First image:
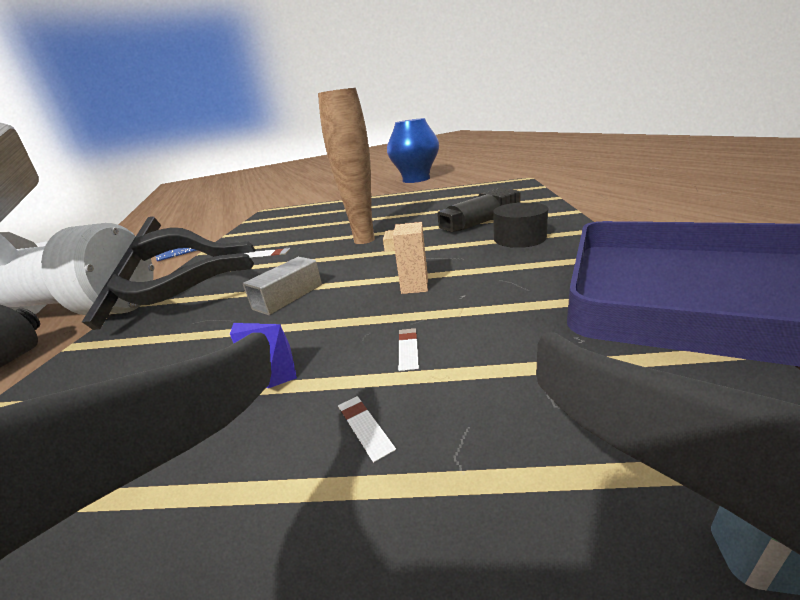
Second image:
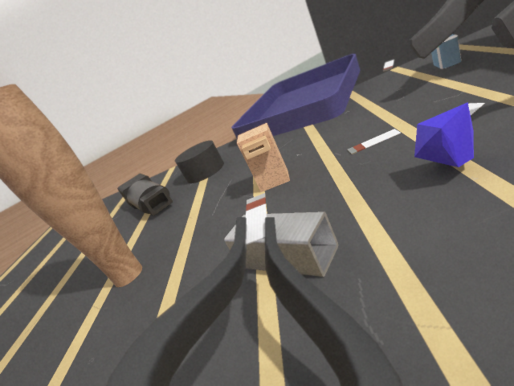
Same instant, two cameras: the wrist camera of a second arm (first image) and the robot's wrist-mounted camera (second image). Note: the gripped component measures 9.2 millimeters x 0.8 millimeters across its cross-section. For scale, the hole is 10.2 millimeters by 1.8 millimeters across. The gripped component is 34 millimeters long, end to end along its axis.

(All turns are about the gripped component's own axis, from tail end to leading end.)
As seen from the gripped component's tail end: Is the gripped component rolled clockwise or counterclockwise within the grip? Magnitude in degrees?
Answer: 24° counterclockwise

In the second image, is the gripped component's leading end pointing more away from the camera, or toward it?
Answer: Away

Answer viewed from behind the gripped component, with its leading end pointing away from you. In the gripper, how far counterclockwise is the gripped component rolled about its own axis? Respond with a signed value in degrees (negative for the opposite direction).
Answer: +24

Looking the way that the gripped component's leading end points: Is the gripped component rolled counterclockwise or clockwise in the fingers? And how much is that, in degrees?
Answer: 24° counterclockwise
